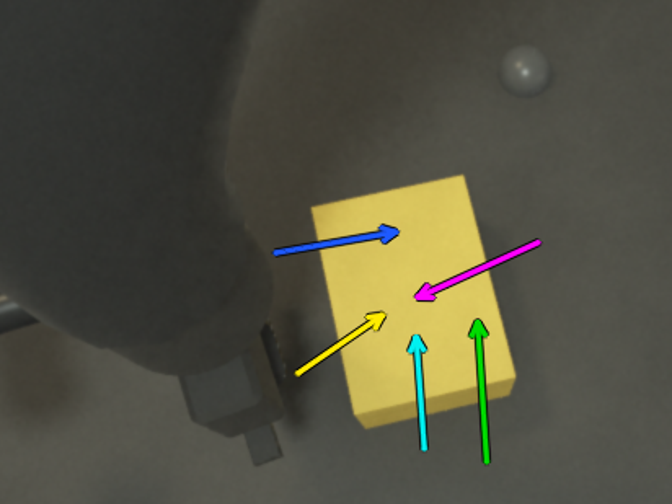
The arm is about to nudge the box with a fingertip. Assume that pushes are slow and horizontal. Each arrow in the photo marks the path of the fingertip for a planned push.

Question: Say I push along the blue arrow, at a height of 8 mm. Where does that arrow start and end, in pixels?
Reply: From (275, 252) to (395, 232)

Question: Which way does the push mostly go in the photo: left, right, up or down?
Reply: right

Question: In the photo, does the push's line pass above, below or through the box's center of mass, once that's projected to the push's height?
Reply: Above it

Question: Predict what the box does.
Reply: It slides, and turns clockwise by about 35° (seen from above).
